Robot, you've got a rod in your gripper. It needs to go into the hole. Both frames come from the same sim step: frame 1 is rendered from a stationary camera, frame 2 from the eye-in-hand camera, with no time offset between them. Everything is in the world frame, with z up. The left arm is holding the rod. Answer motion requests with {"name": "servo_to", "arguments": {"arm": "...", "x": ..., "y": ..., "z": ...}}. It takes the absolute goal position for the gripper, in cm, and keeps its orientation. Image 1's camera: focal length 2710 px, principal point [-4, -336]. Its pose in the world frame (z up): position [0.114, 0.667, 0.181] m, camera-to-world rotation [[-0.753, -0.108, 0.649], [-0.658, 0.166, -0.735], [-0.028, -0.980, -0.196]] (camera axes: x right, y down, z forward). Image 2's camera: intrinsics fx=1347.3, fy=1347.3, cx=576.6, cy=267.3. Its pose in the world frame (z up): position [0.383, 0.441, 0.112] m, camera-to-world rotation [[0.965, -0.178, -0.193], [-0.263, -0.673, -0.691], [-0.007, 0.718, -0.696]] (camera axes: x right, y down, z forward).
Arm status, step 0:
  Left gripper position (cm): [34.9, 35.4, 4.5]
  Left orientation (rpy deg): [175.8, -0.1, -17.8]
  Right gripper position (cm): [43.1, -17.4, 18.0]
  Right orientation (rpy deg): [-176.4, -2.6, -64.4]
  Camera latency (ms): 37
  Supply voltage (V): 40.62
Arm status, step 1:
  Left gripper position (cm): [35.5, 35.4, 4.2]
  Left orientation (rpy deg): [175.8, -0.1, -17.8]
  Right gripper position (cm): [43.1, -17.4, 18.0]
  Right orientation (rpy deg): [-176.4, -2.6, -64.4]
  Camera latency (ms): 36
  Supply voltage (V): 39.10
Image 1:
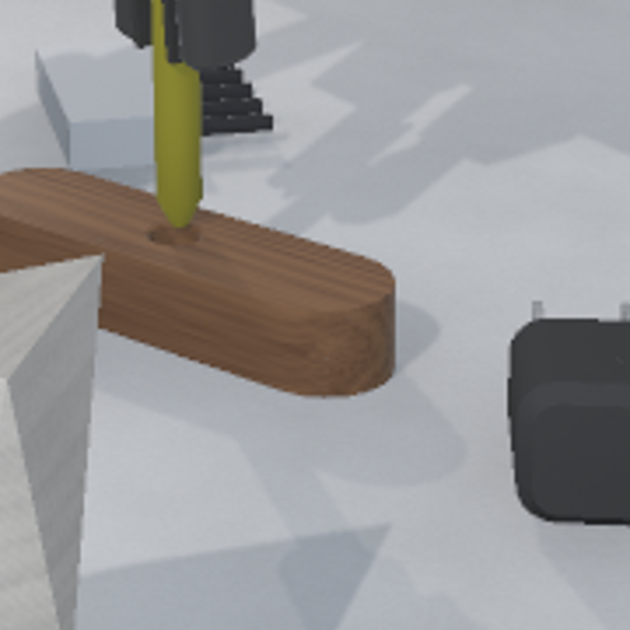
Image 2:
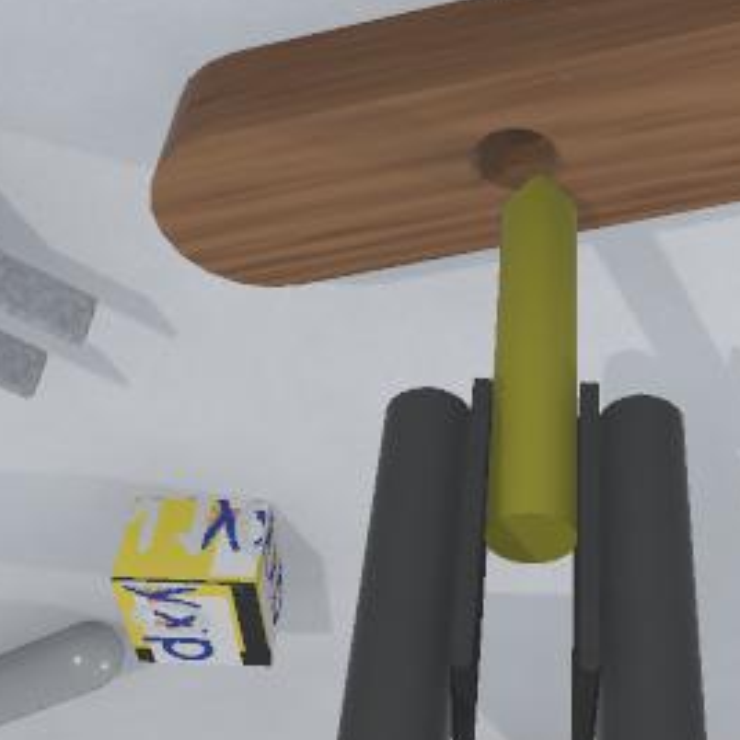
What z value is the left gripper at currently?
4.2
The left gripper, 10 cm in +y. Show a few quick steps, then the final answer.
Now at [35.5, 35.4, 4.2]
Move by [0.0, 10.0, 0.0]
x: 35.5 + 0.0 = 35.5
y: 35.4 + 10.0 = 45.4
z: 4.2 + 0.0 = 4.2
Final answer: {"name": "servo_to", "arguments": {"arm": "left", "x": 35.5, "y": 45.4, "z": 4.2}}
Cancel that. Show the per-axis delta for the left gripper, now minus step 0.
[0.6, 0.0, -0.3]
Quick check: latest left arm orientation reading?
[175.8, -0.1, -17.8]
